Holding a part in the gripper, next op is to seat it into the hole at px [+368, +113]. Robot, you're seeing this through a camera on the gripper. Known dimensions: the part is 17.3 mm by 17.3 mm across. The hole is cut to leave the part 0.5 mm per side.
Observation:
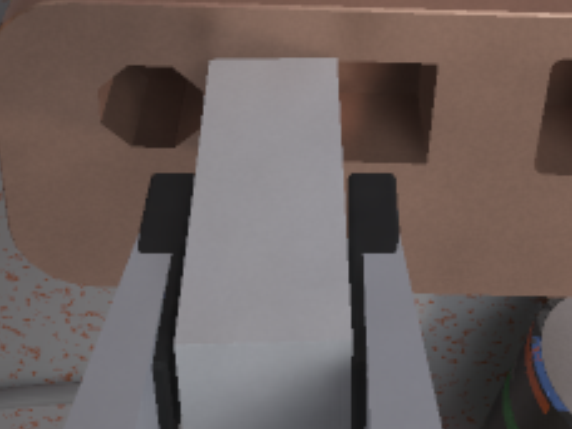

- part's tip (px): (274, 108)
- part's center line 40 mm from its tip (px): (267, 369)
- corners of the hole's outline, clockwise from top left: (305, 60), (438, 63), (427, 164), (301, 160)
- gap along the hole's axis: 0.3 mm

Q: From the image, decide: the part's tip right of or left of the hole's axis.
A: left

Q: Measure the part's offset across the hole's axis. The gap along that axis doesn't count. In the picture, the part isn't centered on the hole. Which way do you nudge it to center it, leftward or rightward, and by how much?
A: Rightward, 13.1 mm

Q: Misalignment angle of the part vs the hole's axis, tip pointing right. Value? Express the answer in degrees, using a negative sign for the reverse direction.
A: -1

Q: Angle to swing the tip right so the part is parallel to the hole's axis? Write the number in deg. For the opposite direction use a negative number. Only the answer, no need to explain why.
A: +1

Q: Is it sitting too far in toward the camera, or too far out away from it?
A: Too far in toward the camera

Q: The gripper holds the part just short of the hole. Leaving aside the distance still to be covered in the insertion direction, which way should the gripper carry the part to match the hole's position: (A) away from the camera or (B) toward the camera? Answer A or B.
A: A

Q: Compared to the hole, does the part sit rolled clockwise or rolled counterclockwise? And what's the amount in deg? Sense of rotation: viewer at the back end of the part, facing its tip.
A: counterclockwise, 3 deg
